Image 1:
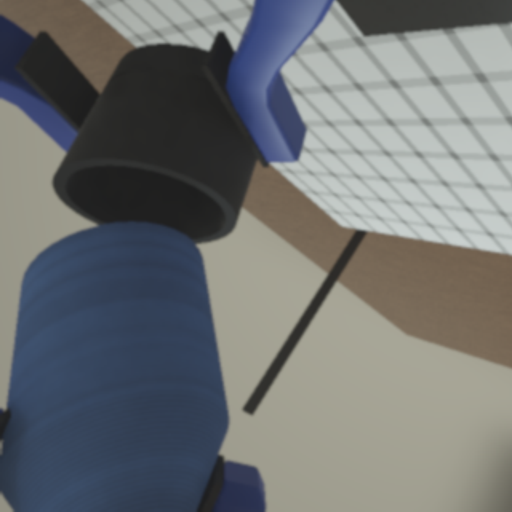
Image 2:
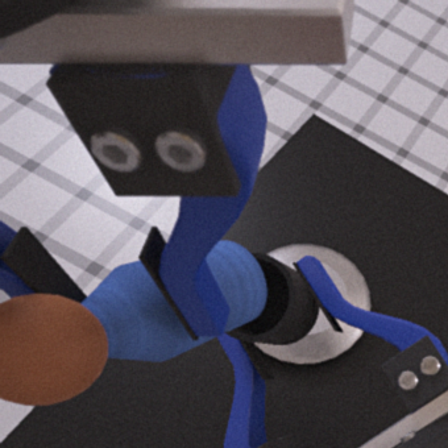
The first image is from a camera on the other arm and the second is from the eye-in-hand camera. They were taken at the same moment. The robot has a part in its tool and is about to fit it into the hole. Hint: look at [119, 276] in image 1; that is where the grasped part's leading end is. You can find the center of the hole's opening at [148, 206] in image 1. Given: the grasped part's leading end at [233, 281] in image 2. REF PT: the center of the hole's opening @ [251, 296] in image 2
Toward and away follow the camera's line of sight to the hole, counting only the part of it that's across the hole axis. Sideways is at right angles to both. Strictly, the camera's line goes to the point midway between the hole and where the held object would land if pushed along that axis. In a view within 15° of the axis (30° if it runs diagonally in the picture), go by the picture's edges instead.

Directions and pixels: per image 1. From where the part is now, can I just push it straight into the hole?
No. Swing the part's rear end 16 degrees left and 26 degrees away from the camera, pivoting on its leading end. Shift the part 2.5 mm toward the camera. Then guide it straight in.
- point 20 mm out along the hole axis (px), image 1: [96, 325]
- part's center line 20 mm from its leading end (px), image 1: [122, 386]
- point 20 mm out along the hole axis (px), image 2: [217, 285]
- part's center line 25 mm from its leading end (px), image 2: [158, 308]
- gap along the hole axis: 11.5 mm
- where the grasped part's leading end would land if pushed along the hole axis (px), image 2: [251, 288]
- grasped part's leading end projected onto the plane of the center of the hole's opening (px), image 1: [147, 212]
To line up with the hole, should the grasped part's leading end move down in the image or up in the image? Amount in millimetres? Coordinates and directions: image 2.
down, 2.3 mm
